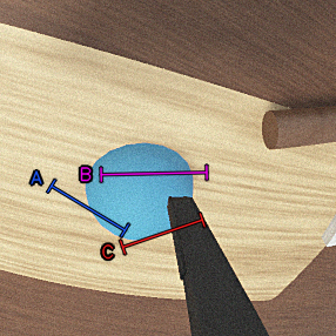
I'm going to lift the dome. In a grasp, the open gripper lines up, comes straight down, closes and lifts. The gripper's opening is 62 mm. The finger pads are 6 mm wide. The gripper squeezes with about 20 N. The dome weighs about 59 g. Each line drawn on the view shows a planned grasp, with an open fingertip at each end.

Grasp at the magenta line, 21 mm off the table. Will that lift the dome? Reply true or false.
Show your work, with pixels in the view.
Open fingertips: (101, 174) and (206, 172)
Way in: clear.
The fingers overlap it by 5 mm from their tips.
They only catch its edge, so the first finger pushes it aside.
Answer: false
